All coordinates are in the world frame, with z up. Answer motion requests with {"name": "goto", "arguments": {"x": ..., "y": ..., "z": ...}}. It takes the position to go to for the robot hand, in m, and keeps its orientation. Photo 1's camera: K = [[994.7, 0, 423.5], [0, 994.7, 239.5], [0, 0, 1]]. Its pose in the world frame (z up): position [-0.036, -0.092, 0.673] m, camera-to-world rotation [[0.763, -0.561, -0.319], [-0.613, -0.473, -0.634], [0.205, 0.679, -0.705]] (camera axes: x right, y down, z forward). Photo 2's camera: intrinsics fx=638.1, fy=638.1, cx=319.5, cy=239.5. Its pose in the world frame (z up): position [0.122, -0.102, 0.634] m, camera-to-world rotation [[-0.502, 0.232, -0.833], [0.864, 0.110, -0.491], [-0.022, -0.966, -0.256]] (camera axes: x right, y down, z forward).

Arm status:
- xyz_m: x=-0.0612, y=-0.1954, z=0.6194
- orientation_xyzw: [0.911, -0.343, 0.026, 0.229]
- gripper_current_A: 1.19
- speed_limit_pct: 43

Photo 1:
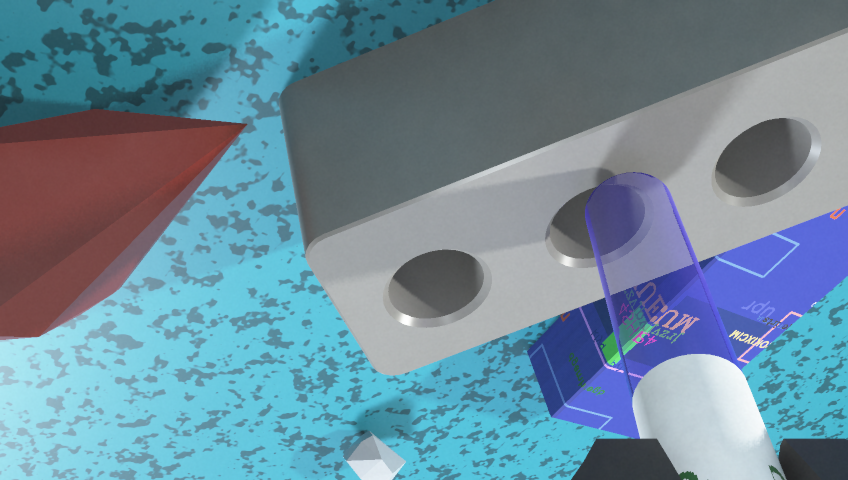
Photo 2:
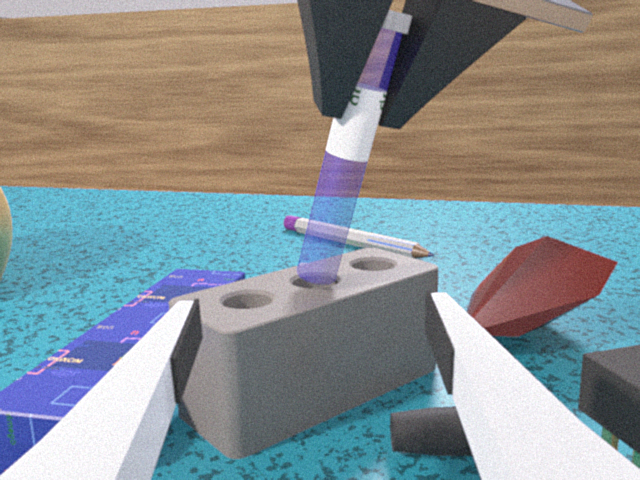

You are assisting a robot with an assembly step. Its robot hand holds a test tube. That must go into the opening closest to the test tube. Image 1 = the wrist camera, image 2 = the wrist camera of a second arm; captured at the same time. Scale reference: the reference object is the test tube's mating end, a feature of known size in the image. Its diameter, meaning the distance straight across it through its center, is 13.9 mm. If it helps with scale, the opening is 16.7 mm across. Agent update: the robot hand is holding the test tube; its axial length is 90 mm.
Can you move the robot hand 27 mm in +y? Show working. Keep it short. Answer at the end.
Now at x=-0.0612, y=-0.1954, z=0.6194
Move by x=0.0000, y=0.0270, z=0.0000
x: -0.0612 + 0.0000 = -0.0612
y: -0.1954 + 0.0270 = -0.1684
z: 0.6194 + 0.0000 = 0.6194
Answer: {"name": "goto", "arguments": {"x": -0.0612, "y": -0.1684, "z": 0.6194}}
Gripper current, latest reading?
1.19 A
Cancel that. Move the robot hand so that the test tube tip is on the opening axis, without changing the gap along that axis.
{"name": "goto", "arguments": {"x": -0.0677, "y": -0.1996, "z": 0.6194}}
